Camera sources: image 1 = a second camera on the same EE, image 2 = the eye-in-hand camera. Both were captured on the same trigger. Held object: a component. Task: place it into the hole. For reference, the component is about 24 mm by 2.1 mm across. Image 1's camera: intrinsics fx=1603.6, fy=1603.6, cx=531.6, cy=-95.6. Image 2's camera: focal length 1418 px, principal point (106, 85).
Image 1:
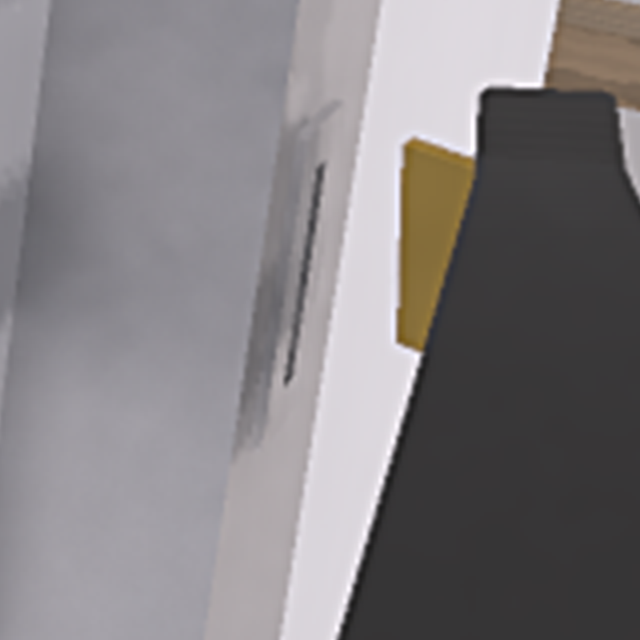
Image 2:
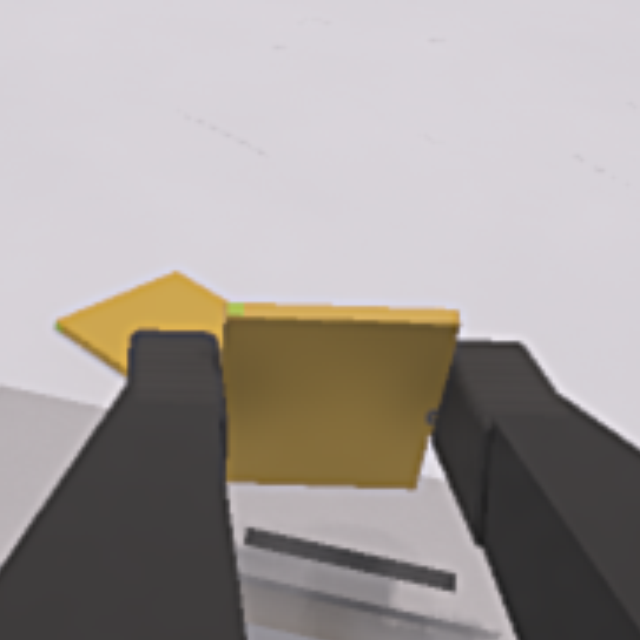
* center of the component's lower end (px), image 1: (403, 241)
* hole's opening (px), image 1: (304, 274)
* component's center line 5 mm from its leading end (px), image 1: (442, 256)
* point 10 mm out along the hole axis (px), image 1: (394, 295)
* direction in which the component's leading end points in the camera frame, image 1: [-0.85, -0.22, 0.48]
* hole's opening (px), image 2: (349, 559)
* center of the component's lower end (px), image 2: (312, 479)
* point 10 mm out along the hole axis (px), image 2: (363, 492)
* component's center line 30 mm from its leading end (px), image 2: (340, 324)
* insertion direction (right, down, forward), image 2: [-0.10, 0.92, 0.38]
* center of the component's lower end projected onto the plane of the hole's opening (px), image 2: (300, 545)
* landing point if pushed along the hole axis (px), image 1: (314, 220)

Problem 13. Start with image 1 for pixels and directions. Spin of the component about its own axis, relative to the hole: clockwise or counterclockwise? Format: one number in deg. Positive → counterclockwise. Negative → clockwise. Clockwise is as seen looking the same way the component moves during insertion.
11

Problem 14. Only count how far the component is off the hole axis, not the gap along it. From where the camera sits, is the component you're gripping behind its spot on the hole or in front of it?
In front

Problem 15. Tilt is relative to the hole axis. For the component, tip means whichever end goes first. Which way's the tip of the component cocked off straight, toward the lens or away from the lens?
Away

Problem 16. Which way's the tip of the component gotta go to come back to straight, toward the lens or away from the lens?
Toward

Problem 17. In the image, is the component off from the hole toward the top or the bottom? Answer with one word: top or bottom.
top

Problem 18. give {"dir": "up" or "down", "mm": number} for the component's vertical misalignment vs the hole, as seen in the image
{"dir": "up", "mm": 6}
